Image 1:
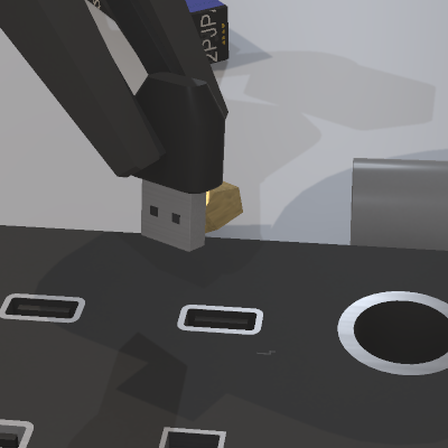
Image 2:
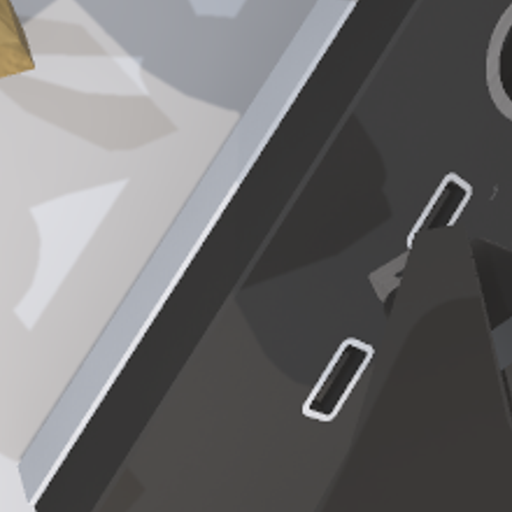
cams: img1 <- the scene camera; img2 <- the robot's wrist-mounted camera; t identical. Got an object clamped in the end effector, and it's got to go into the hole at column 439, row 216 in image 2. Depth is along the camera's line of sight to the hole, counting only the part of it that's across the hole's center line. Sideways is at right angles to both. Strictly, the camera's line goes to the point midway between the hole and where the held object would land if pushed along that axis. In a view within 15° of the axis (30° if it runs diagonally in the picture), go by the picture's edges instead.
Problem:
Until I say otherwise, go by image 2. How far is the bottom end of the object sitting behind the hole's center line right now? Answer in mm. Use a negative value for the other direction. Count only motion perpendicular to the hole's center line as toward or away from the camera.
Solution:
-9.8
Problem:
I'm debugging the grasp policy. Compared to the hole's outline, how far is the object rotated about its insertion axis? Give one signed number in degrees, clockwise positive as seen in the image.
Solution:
31°
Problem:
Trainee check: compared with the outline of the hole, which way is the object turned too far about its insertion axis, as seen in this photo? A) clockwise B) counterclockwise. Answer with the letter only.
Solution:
A
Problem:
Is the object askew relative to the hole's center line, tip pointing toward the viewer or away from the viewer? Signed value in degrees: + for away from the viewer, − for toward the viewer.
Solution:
12
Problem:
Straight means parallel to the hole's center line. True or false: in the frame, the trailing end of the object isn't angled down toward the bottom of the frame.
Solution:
True
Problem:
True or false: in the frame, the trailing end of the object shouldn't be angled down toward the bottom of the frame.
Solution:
False
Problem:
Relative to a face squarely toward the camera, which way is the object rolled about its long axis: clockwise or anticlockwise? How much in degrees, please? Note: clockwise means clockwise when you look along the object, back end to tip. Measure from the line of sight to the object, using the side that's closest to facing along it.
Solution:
Clockwise, 31°
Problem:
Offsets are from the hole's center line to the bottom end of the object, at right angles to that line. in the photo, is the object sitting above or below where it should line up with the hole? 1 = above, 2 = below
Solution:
2
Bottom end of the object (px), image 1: (172, 240)
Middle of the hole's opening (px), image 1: (220, 319)
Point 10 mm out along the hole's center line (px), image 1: (219, 273)
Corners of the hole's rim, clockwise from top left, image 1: (188, 308), (257, 312), (253, 330), (183, 326)
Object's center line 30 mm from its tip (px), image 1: (176, 83)
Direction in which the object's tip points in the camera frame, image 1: [-0.05, 0.96, 0.28]
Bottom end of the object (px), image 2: (405, 266)
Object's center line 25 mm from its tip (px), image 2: (492, 319)
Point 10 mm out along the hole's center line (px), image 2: (476, 235)
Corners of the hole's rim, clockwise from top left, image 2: (449, 178), (467, 191), (429, 253), (410, 241)
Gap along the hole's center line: 9.9 mm
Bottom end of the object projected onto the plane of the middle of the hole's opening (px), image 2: (371, 244)
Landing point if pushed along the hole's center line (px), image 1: (174, 284)
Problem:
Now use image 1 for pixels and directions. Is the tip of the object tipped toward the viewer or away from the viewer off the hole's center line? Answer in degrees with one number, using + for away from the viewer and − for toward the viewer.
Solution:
-11
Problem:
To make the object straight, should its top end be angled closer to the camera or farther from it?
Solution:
It should be angled closer to the camera.
